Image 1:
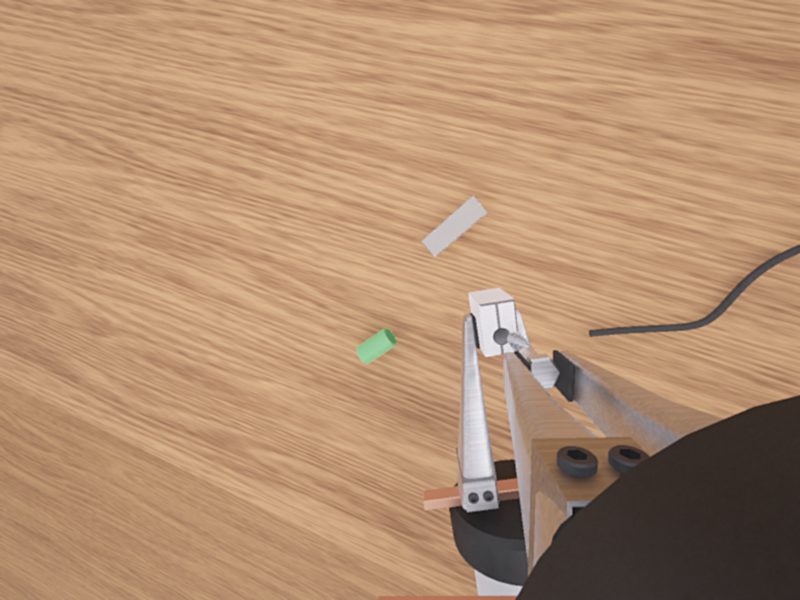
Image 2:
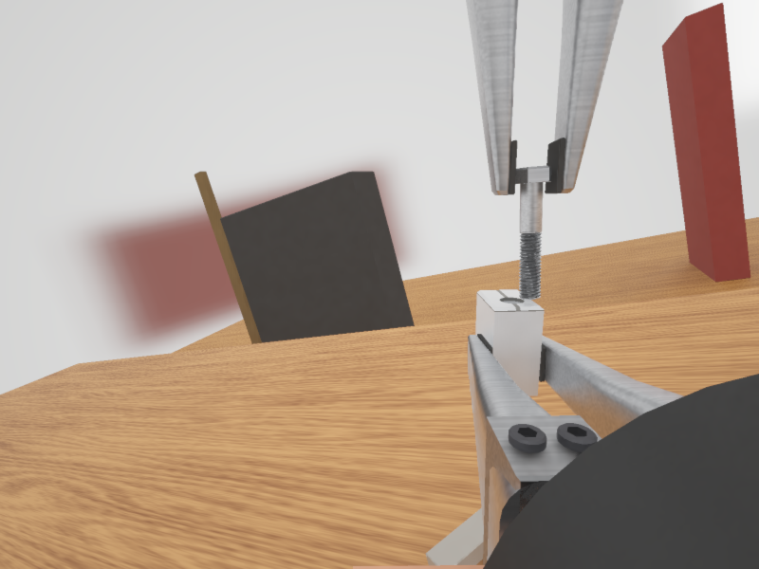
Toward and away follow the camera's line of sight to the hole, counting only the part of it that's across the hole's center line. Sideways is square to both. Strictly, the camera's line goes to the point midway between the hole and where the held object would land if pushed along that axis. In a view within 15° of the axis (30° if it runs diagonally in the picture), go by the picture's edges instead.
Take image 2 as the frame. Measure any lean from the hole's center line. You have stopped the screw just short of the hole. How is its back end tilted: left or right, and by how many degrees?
Left, 3°

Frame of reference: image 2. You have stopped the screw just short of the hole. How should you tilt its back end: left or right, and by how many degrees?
Right, 3°

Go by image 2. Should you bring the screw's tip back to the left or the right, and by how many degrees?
The left, 3°

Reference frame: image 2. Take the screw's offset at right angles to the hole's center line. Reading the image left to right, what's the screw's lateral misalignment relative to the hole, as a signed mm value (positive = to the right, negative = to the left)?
+6.3 mm

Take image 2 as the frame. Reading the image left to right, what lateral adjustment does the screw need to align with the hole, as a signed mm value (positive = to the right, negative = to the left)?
-6.3 mm

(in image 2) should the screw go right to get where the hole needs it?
no
